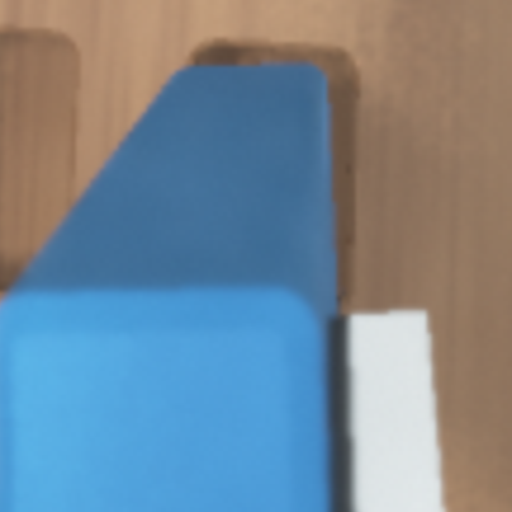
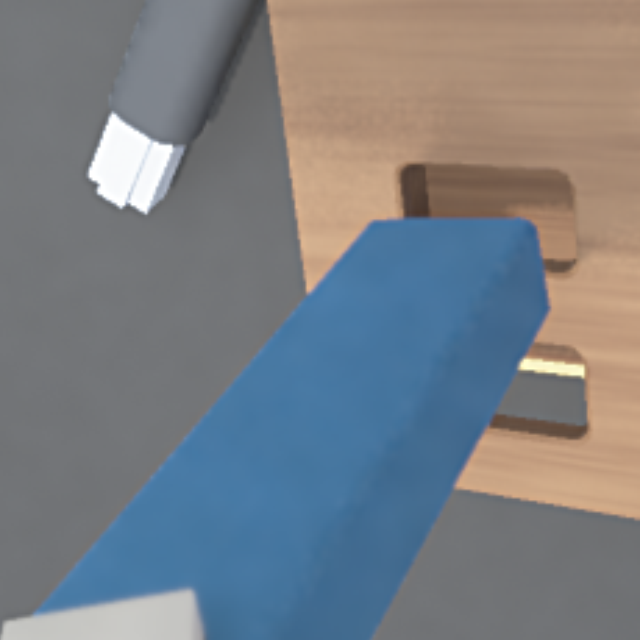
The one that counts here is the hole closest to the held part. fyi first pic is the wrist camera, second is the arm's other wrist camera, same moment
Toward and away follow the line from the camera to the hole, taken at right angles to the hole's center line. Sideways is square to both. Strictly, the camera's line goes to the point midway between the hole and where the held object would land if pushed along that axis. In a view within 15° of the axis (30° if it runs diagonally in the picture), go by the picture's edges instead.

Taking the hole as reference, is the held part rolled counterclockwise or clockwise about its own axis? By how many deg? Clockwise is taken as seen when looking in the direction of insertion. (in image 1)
5° counterclockwise
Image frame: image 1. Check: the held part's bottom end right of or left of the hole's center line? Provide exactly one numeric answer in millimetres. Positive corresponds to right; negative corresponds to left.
-1
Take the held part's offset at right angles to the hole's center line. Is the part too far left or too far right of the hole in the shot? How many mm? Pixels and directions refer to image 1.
Left, 1 mm
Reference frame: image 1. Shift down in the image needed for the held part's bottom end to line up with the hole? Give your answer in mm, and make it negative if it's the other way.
0
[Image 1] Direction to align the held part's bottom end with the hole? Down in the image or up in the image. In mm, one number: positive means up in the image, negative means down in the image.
0
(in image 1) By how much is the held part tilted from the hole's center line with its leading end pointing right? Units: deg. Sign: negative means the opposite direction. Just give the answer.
0
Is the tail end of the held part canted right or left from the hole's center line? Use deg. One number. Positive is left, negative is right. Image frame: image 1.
0
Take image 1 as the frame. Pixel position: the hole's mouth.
(267, 178)
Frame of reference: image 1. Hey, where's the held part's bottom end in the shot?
(252, 195)
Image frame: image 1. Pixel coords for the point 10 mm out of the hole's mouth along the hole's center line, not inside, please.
(263, 196)
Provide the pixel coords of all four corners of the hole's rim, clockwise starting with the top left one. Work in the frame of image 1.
(192, 43), (353, 53), (344, 316), (181, 305)
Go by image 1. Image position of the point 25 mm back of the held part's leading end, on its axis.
(238, 252)
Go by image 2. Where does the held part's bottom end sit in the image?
(459, 263)
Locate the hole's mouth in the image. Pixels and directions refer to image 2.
(484, 219)
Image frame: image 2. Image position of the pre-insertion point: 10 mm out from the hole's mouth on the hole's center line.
(458, 256)
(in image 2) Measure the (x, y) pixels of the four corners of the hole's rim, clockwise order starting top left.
(396, 164), (569, 173), (576, 276), (406, 261)
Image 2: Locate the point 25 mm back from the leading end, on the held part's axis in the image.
(381, 374)
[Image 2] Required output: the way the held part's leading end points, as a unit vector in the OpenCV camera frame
[0.50, -0.35, 0.79]
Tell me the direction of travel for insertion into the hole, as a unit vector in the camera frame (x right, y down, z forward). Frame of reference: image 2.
[0.50, -0.36, 0.79]
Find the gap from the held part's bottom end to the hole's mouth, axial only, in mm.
10
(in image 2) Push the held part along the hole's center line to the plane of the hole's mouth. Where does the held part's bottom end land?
(485, 225)
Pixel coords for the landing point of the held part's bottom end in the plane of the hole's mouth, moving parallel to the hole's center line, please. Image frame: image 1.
(257, 177)
